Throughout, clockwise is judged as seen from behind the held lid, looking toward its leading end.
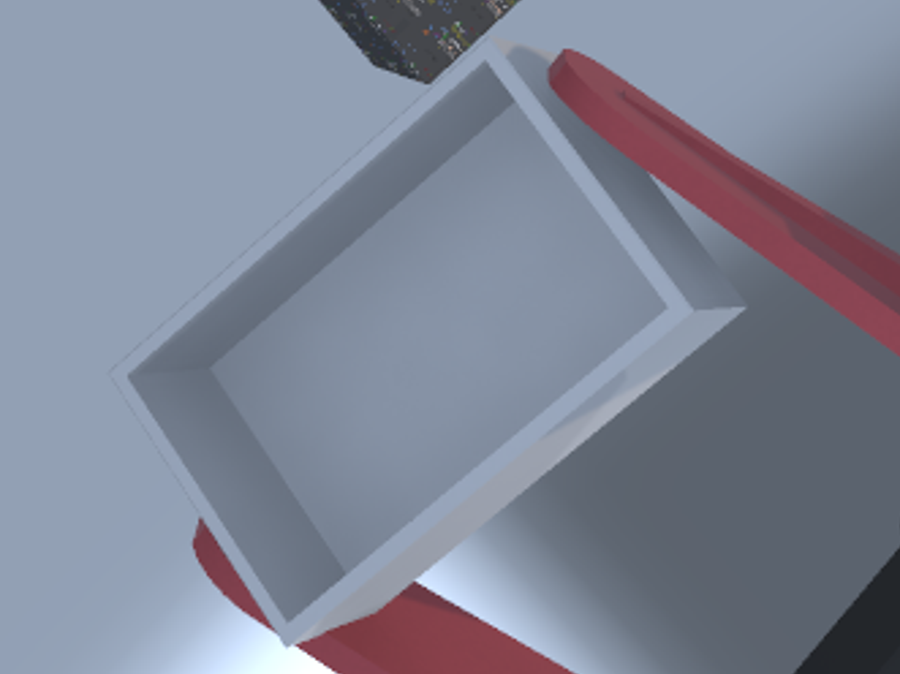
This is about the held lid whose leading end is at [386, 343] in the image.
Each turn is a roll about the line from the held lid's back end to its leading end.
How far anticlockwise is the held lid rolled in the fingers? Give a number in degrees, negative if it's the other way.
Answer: 12

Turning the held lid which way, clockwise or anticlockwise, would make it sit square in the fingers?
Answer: clockwise
